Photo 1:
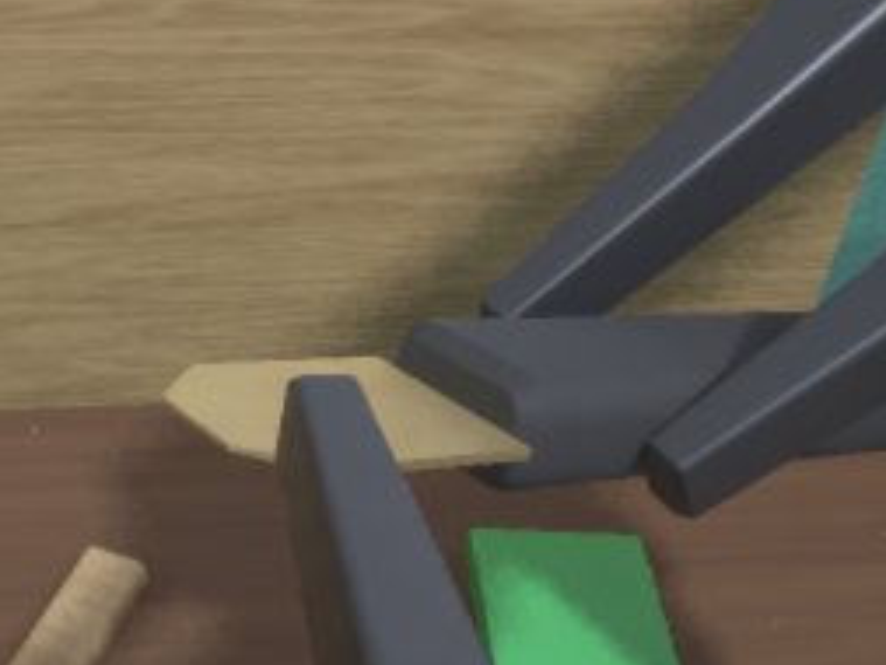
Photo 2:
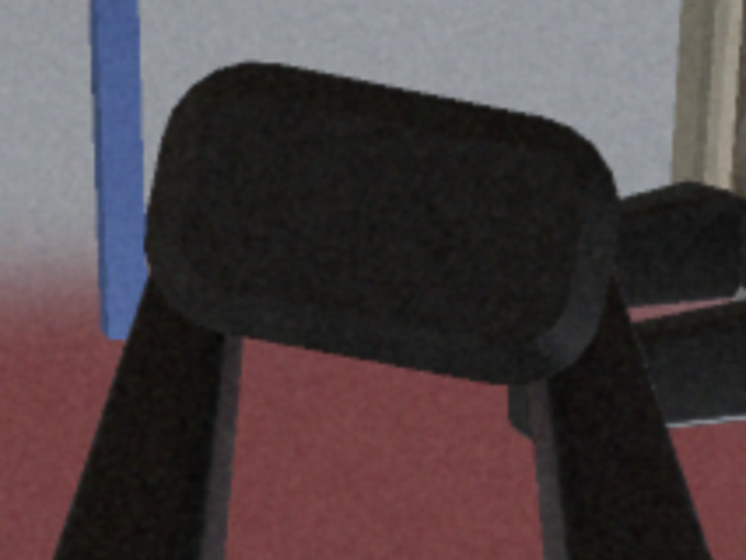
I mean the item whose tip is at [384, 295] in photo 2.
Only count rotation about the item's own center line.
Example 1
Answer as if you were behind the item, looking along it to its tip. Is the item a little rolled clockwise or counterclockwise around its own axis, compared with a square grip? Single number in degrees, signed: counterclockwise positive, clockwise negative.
-11

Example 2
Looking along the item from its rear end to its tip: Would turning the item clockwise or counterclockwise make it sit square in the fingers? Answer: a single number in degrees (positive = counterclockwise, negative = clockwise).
11
